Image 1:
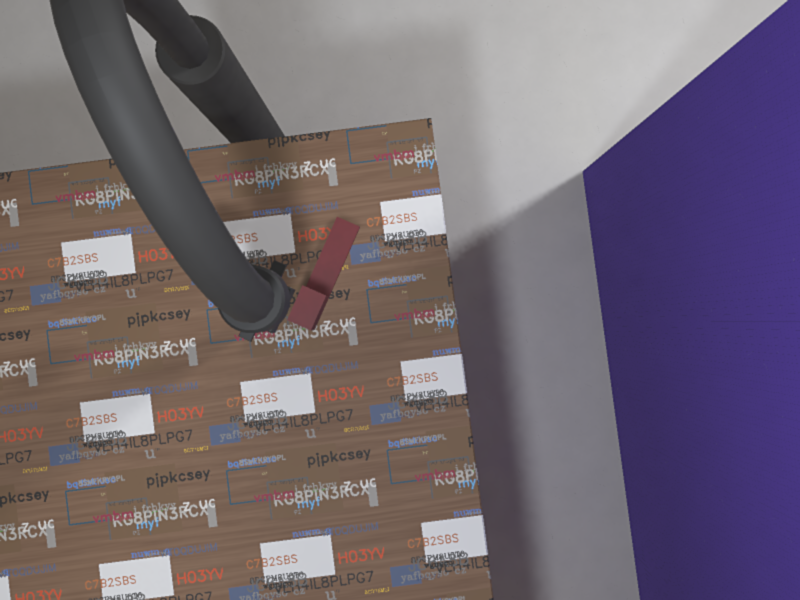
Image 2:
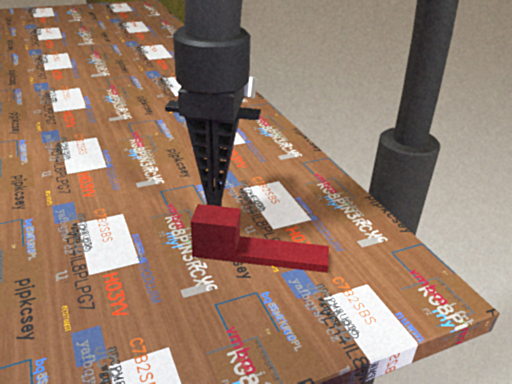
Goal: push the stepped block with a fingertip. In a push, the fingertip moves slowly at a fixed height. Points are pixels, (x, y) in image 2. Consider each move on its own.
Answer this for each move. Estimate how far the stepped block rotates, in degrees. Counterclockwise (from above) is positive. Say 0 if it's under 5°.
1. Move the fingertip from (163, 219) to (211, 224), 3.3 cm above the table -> 0
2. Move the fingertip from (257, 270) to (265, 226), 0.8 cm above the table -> 53
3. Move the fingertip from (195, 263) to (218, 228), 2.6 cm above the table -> -18
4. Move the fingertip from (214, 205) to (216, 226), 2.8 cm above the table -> 9
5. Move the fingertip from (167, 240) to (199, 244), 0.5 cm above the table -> 0
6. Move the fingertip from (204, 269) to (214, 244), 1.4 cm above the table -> -9
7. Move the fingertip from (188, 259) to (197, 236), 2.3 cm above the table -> -11
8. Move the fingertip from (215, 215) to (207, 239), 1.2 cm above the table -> 15
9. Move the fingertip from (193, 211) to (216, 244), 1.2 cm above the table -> 18
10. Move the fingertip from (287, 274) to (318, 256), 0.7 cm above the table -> 12
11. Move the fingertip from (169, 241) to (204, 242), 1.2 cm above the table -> 0
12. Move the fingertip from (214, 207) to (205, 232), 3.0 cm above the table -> 22
